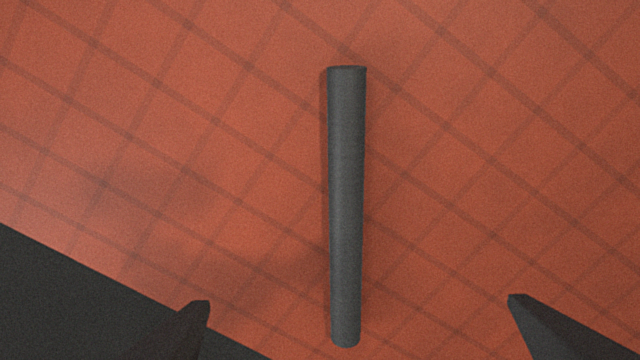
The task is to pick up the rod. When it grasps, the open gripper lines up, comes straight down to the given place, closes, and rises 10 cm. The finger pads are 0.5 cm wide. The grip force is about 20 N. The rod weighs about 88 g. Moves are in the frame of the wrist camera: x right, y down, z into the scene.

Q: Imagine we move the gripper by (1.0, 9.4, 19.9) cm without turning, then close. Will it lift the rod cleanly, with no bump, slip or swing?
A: No

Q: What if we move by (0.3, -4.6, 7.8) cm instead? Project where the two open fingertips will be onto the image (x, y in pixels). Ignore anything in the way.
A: (260, 163) and (438, 159)

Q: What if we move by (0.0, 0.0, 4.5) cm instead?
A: (240, 270) and (454, 265)

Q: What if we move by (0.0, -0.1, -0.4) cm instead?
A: (205, 306) and (514, 300)

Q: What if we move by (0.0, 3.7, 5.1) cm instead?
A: (243, 353) and (450, 349)

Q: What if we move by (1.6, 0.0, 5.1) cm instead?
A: (281, 266) and (487, 262)

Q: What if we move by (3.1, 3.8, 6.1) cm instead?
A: (315, 345) and (511, 341)

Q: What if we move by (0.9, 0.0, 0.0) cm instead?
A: (239, 304) and (536, 299)
